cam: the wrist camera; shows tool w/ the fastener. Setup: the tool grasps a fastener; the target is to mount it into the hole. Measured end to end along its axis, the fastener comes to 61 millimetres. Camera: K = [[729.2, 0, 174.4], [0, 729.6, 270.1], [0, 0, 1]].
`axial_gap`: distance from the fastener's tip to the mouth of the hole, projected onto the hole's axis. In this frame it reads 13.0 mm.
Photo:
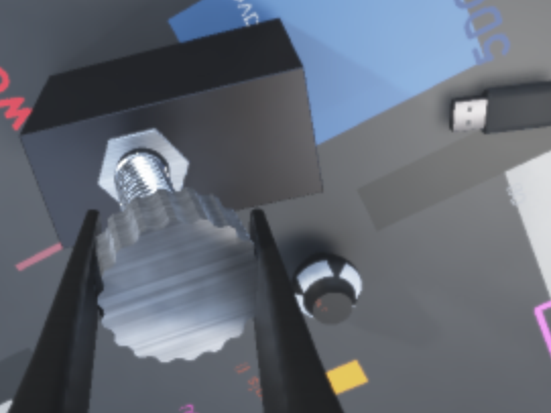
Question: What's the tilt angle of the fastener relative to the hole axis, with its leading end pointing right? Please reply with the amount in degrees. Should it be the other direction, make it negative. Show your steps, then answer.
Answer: Leading end at (139, 176)
50 mm back along its center line: (173, 267)
If it were straight, that would be at (129, 266)
The difference has a component of 43.4 px right
At about 4.25 px/mm, that's 43.4 / 4.25 = 10.2 mm
Its tail end leans asin(10.2 / 50) = 12° that way, so its leading end points left
Answer: -12
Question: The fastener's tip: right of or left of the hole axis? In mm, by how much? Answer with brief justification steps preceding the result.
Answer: Leading end at (139, 176), hole at (143, 173)
Gap along the axis ≈ 13.0 mm
Pushed straight in, it lands at (141, 159)
Its miss has a component of 2.6 px left
Scale that way ≈ 3.24 px/mm
Offset = 2.6 / 3.24 = 0.8 mm
Answer: Left, 0.8 mm
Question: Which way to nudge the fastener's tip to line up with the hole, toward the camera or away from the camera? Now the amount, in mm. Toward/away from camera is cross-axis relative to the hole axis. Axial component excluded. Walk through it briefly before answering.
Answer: Leading end at (139, 176), hole at (143, 173)
Gap along the axis ≈ 13.0 mm
Pushed straight in, it lands at (141, 159)
Its miss has a component of 14.1 px toward the camera
Scale that way ≈ 2.98 px/mm
Offset = 14.1 / 2.98 = 4.7 mm
Answer: Away, 4.7 mm
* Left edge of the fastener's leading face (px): (115, 176)
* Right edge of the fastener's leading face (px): (164, 177)
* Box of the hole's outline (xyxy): [115, 147, 170, 198]
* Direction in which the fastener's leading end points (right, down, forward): [-0.20, -0.53, 0.82]
